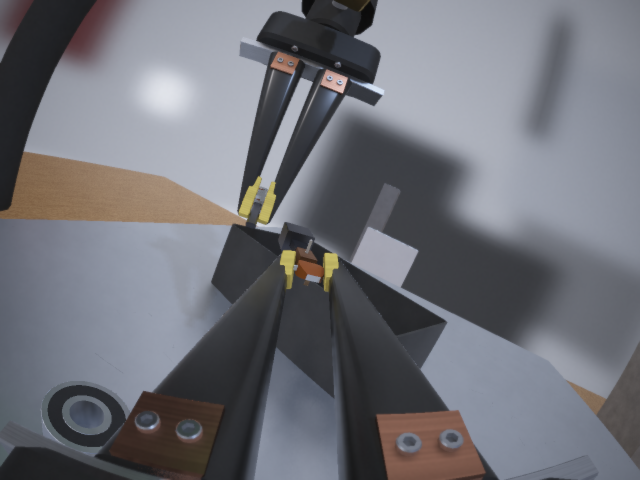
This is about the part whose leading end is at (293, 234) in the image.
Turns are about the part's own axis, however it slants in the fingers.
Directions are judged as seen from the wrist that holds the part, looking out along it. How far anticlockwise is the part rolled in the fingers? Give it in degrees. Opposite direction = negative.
-17

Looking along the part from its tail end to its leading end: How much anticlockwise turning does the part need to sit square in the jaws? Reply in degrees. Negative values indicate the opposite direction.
17
